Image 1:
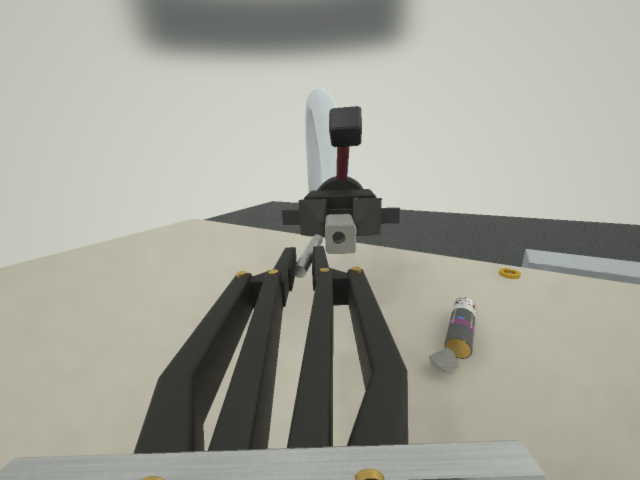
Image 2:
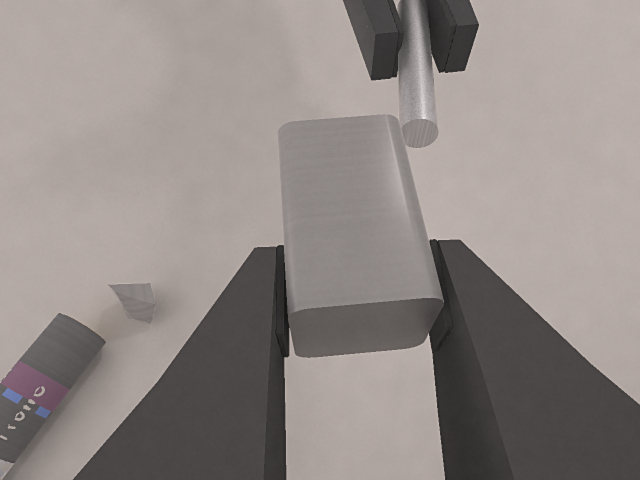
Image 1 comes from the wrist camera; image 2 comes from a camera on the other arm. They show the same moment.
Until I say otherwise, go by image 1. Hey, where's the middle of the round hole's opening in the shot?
(338, 238)
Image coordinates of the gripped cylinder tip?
(317, 239)
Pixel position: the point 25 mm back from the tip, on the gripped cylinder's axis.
(309, 253)
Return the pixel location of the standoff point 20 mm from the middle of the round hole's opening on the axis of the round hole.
(339, 246)
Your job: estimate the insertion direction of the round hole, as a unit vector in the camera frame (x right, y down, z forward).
[0.03, -0.30, 0.95]
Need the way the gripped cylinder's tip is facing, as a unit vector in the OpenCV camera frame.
[0.20, -0.37, 0.91]
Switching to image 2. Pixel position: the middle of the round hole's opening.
(345, 151)
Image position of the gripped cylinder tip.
(418, 133)
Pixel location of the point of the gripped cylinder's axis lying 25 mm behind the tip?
(415, 64)
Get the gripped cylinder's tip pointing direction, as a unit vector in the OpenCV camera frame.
[-0.09, 0.81, -0.58]
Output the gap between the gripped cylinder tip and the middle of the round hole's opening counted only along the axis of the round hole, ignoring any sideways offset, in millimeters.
3.0
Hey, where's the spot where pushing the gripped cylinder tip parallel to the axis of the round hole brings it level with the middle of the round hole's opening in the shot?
(421, 144)
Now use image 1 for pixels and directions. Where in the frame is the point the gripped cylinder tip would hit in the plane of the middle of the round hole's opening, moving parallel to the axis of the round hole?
(317, 238)
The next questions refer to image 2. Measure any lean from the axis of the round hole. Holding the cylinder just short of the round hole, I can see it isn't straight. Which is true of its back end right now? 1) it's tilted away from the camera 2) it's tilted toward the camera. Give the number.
1
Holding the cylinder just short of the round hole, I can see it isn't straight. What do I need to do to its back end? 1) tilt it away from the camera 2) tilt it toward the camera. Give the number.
2
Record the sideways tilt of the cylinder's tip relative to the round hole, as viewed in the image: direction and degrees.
Left, 9°
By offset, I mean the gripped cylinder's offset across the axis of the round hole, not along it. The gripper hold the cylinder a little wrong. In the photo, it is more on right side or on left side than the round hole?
Right side
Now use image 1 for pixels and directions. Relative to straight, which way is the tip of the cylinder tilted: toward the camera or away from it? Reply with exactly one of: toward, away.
toward
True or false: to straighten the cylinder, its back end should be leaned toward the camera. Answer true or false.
true
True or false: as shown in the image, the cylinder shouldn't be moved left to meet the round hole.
True
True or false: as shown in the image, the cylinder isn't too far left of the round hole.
False
